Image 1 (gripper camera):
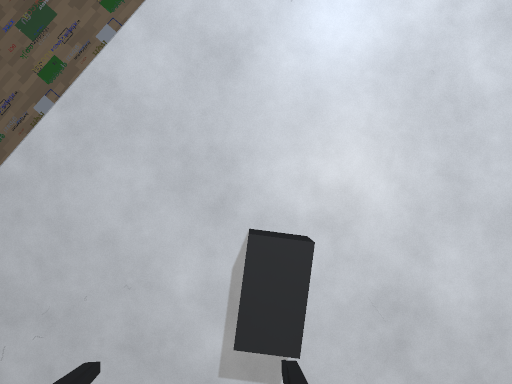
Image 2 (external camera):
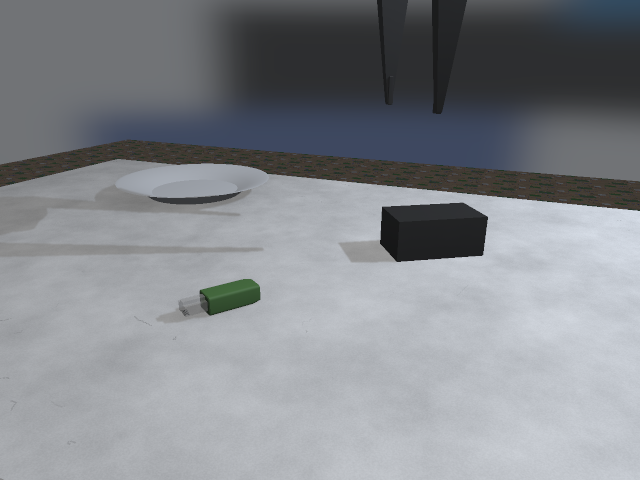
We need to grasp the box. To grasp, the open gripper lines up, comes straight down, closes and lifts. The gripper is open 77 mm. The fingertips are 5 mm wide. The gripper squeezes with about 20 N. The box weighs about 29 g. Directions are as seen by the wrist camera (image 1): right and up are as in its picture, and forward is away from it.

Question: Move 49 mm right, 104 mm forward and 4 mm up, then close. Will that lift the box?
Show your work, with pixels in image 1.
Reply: Open fingertips: [232, 289] and [339, 288]
Their height above the table: 12 mm
Way in: clear.
The fingers overlap it by 22 mm from their tips.
Width at the pads: 44 mm
Once gripped, the pads press on it about 5° from head-on.
Weight: about 29 g
Center of mass: [272, 289], 2 mm horizontally from the middle of where it's gripped
The pads can hold that.
Answer: Yes.

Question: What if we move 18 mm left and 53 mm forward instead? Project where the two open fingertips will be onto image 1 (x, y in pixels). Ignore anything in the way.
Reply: [110, 321] and [244, 320]

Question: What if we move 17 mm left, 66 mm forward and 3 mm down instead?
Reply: [120, 319] and [246, 318]

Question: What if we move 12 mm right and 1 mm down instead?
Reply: [129, 368] and [309, 366]

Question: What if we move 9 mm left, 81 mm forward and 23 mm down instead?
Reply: [141, 340] and [258, 339]

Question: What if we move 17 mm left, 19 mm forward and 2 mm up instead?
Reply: [83, 343] and [243, 342]

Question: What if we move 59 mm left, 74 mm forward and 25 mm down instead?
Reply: [58, 349] and [180, 348]
